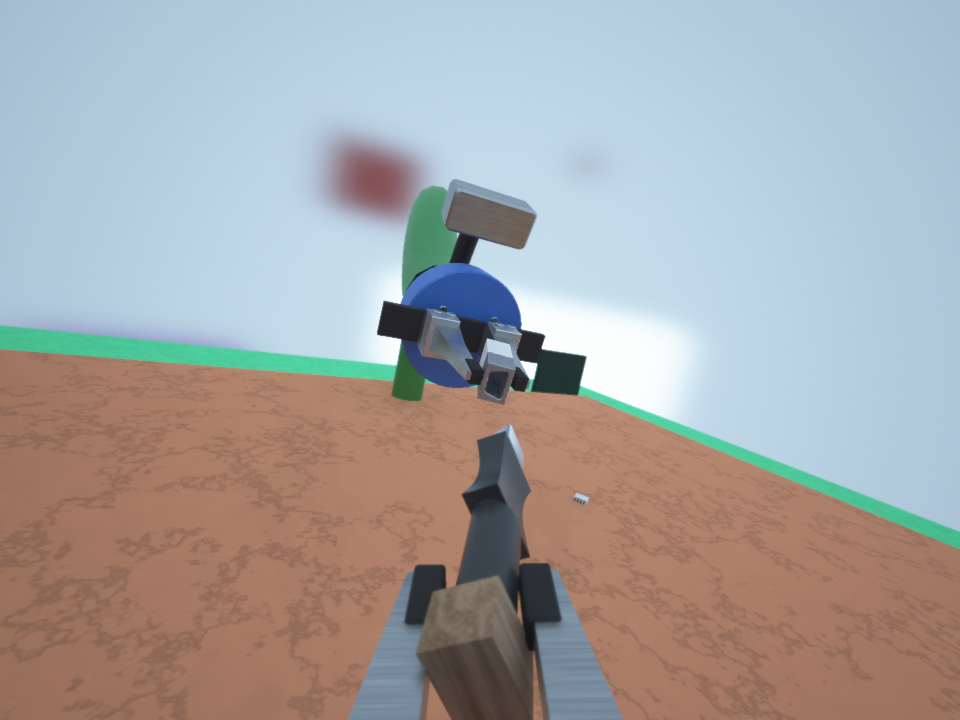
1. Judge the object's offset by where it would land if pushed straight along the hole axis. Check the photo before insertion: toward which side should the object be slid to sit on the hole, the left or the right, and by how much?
The left, 2 mm
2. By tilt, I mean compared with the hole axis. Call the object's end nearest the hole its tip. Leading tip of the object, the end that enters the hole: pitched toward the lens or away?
Away
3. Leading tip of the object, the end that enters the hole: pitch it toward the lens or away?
Toward the lens
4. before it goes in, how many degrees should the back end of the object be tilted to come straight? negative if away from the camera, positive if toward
-3°
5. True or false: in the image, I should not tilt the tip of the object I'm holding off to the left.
False
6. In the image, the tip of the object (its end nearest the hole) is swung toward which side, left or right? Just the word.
right
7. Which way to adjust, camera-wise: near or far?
Near.
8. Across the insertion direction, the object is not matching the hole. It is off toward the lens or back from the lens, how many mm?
Back from the lens, 2 mm.
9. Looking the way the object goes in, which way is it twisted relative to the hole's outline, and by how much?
Counterclockwise, 38°
